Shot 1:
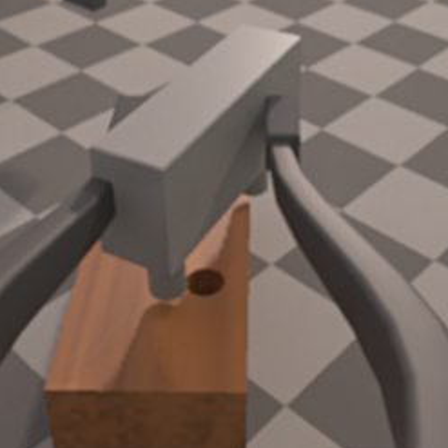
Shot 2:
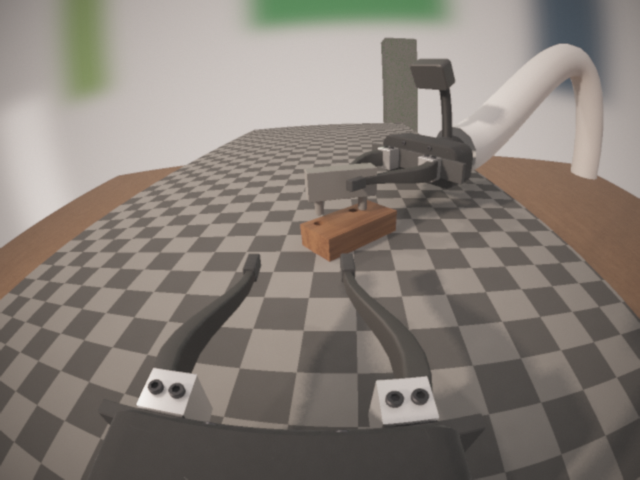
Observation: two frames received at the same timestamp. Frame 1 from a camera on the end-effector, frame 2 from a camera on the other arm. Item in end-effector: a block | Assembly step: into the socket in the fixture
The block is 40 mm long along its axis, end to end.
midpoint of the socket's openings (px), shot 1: [209, 223]
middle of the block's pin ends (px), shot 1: [213, 234]
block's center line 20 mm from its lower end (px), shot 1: [211, 163]
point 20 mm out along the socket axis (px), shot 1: [209, 155]
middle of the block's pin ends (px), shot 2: [341, 211]
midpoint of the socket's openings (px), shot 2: [336, 216]
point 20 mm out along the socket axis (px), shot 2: [335, 195]
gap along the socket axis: 2.6 mm
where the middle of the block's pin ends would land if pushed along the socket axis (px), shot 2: [341, 213]
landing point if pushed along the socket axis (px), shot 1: [214, 243]
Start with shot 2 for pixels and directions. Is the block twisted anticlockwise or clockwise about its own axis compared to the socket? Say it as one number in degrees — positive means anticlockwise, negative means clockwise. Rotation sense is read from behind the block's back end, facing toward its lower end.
-27
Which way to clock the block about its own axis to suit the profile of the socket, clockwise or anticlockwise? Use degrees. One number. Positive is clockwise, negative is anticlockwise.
-27
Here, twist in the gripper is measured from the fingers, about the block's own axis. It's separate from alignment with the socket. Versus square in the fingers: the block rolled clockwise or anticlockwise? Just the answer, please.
clockwise
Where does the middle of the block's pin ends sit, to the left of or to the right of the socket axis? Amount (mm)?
4.4 mm right
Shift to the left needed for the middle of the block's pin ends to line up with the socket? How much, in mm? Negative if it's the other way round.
4.4
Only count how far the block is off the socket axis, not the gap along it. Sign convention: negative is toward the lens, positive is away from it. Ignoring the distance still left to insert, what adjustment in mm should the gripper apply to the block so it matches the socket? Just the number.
-5.5
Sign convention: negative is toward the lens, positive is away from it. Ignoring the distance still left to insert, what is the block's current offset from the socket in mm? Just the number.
5.5
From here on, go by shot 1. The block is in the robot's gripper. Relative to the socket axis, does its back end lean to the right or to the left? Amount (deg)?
1 degree left
